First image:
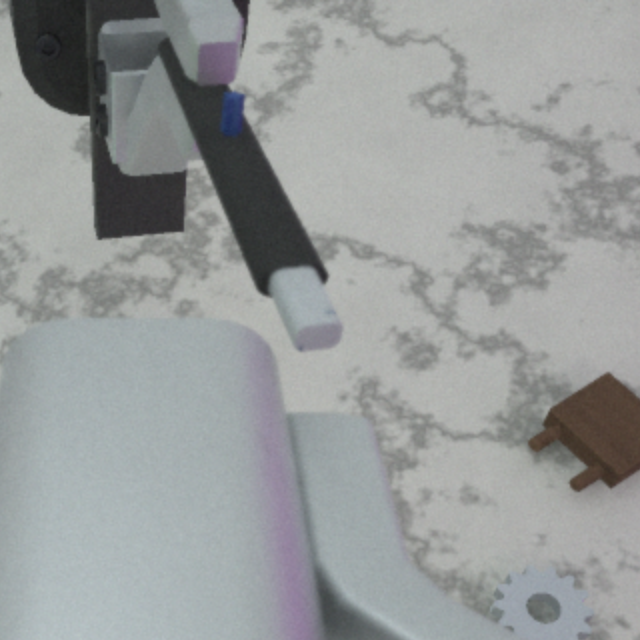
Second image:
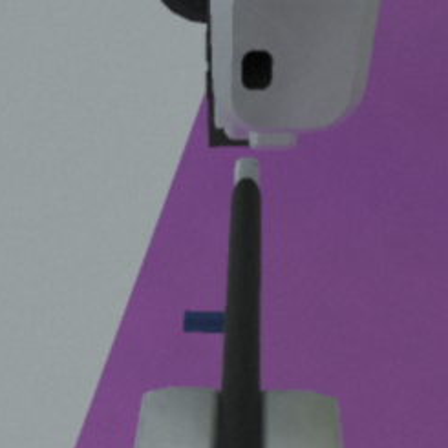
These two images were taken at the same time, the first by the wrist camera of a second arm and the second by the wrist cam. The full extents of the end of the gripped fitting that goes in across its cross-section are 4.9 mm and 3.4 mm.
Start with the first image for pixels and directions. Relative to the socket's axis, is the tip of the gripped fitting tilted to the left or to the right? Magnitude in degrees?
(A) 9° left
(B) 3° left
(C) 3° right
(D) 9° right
D
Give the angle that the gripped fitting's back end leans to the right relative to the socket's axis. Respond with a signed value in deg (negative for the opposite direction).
-9
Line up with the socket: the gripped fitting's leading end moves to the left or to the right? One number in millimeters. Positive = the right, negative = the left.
-15.0
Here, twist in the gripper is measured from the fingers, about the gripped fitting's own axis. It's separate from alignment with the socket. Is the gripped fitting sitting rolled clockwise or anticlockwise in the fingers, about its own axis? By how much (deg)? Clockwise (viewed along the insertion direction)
0°
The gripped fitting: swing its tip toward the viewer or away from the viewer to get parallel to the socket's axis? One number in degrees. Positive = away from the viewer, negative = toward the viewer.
-5
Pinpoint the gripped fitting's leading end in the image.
(318, 337)
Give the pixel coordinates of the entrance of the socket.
(163, 352)
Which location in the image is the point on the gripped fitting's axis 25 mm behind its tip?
(252, 197)
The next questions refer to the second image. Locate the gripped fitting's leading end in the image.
(247, 172)
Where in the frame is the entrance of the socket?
(257, 70)
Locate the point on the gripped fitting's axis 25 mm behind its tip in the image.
(244, 268)
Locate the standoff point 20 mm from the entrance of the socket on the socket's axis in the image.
(265, 165)
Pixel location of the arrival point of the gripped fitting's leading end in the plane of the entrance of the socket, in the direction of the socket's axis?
(246, 168)
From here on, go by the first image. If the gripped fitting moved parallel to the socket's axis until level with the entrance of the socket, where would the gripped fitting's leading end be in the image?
(320, 344)
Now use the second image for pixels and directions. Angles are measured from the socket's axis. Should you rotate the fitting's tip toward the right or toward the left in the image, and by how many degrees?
Toward the left, 2°
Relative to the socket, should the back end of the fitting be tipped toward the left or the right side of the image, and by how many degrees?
Toward the right side, 2 degrees
